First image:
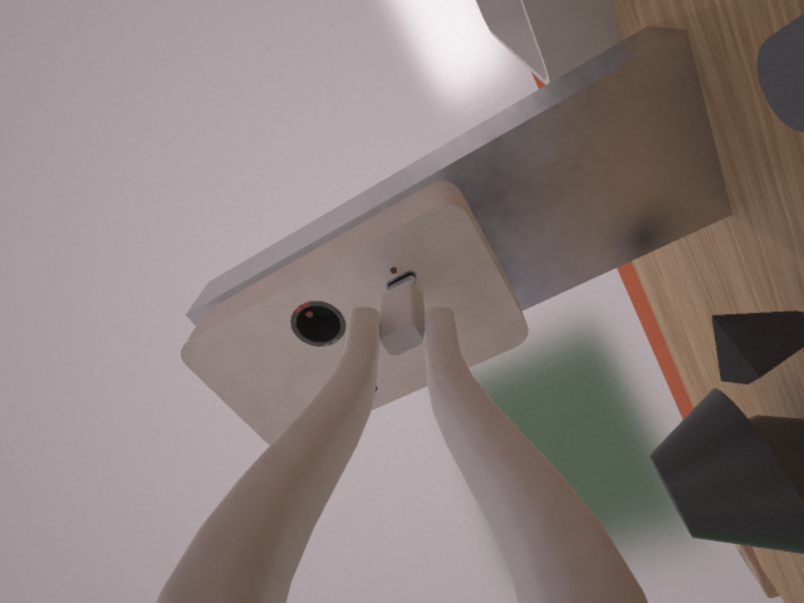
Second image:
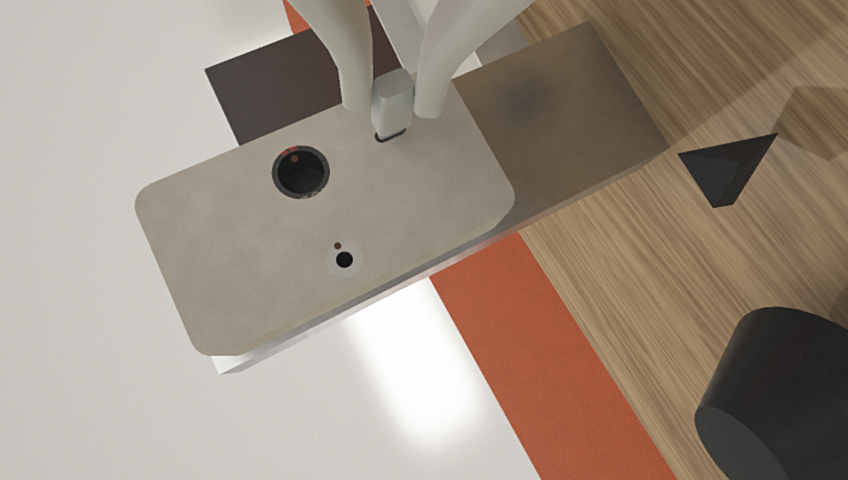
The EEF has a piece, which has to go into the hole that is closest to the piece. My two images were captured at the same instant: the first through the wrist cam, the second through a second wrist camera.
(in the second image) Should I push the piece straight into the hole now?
Yes. It's lined up and straight, so push it straight in.

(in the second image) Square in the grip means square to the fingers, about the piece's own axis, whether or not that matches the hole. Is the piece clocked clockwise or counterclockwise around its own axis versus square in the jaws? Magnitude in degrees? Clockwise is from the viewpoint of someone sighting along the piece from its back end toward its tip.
Counterclockwise, 30.4°
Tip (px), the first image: (401, 283)
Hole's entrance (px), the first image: (401, 281)
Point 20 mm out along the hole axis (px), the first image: (401, 321)
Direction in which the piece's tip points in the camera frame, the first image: [0.00, -0.51, 0.86]
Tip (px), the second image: (390, 132)
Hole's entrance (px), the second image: (390, 132)
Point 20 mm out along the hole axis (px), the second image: (392, 99)
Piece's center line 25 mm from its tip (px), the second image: (393, 88)
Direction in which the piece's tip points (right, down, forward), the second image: [-0.10, 0.23, 0.97]
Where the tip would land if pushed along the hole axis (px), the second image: (390, 133)
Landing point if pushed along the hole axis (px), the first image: (401, 282)
